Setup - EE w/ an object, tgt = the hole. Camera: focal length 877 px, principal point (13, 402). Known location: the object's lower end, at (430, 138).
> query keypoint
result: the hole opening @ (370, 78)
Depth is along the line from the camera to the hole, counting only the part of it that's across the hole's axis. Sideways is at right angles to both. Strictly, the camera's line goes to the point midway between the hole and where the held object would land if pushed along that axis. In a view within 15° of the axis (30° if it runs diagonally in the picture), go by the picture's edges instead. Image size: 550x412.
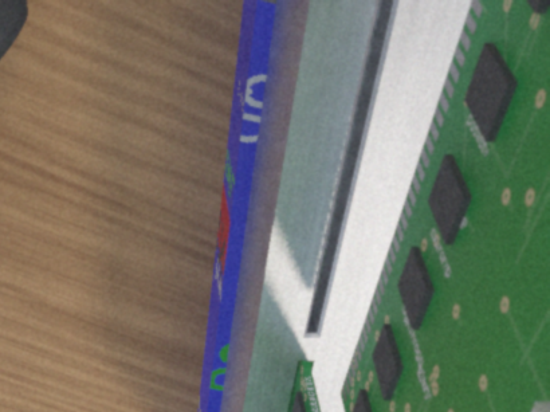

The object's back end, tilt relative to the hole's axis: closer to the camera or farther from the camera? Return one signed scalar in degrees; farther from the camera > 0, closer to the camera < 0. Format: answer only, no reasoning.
1
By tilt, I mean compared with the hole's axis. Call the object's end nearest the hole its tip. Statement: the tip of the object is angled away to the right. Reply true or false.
true
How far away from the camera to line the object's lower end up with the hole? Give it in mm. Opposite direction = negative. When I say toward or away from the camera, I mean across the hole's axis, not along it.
-3.2
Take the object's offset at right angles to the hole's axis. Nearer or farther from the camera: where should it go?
nearer
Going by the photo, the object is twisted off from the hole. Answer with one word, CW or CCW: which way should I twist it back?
CCW
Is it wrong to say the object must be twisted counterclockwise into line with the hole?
No
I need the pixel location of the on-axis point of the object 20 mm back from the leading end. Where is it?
(470, 229)
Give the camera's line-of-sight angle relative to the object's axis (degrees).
36
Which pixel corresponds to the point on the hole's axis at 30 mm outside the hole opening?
(420, 191)
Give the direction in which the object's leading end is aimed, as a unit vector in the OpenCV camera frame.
[0.08, -0.74, 0.67]
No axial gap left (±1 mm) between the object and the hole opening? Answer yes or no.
no
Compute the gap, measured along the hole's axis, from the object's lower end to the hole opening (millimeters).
16.2
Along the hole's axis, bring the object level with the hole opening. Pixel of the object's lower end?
(402, 82)
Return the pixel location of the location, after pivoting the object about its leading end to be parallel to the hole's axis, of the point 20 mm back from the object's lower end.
(473, 225)
